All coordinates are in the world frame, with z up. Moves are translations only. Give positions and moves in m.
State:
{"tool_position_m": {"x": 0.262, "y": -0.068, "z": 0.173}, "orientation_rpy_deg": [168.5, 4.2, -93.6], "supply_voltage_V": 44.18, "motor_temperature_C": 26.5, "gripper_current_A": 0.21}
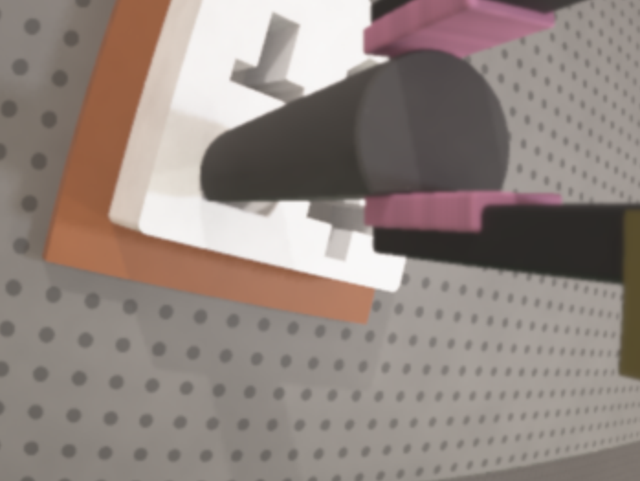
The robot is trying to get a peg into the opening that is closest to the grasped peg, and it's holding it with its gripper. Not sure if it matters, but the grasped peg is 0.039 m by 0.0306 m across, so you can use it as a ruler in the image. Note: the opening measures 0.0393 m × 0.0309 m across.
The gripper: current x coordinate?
0.262 m
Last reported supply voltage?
44.18 V
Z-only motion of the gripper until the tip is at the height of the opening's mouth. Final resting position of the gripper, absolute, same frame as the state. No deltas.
{"x": 0.262, "y": -0.068, "z": 0.160}
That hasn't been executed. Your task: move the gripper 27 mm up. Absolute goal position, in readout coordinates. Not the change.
{"x": 0.262, "y": -0.068, "z": 0.200}
